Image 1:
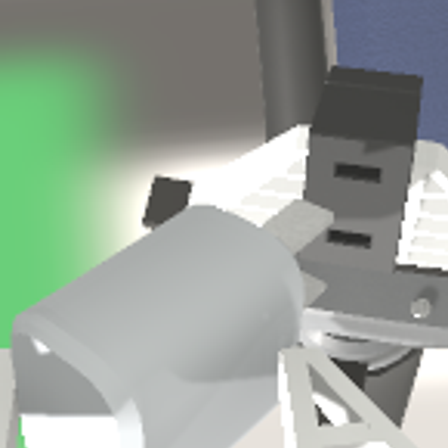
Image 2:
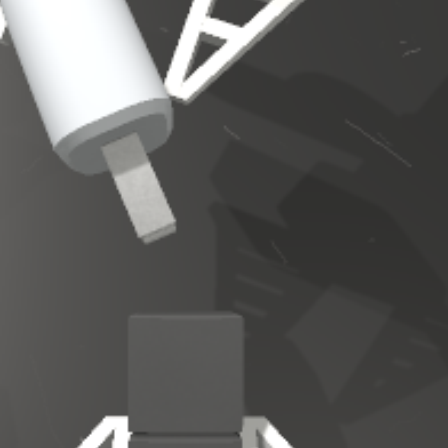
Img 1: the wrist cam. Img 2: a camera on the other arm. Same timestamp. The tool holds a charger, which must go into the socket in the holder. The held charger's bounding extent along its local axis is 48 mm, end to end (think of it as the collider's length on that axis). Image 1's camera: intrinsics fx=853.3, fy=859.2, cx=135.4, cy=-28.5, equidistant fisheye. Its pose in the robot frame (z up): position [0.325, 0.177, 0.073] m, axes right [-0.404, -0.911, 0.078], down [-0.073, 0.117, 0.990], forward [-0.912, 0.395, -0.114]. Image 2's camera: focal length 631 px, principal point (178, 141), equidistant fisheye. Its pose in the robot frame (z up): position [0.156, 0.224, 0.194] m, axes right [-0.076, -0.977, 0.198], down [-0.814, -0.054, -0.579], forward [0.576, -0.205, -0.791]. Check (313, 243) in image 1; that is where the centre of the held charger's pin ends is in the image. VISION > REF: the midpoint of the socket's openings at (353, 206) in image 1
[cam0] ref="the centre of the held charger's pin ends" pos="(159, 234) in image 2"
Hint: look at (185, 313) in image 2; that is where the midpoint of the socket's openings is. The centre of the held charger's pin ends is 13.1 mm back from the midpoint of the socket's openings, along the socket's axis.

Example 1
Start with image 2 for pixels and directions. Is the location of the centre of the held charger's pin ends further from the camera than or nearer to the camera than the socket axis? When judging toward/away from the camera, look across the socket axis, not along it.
further

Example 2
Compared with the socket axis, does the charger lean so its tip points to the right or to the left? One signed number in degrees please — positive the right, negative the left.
23.8

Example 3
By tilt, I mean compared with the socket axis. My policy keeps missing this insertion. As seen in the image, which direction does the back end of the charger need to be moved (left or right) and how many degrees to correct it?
Right, 23.8 degrees

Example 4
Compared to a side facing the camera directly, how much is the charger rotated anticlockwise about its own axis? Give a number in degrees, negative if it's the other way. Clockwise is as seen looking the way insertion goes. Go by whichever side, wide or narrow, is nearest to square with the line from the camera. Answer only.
-0.2

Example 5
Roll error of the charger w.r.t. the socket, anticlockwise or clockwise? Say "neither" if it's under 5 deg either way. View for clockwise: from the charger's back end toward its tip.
neither

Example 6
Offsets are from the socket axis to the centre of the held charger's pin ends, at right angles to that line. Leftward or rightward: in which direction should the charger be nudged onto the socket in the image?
Rightward

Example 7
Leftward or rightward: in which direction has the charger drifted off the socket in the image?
Leftward

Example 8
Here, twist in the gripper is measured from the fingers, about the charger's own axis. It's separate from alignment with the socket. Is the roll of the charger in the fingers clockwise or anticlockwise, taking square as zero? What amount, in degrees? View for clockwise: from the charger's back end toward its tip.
anticlockwise, 0.9 deg
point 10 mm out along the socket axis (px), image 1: (344, 242)
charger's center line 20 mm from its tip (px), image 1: (226, 315)
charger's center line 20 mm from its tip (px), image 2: (114, 129)
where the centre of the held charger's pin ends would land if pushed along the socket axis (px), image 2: (159, 312)
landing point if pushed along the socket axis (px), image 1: (327, 196)
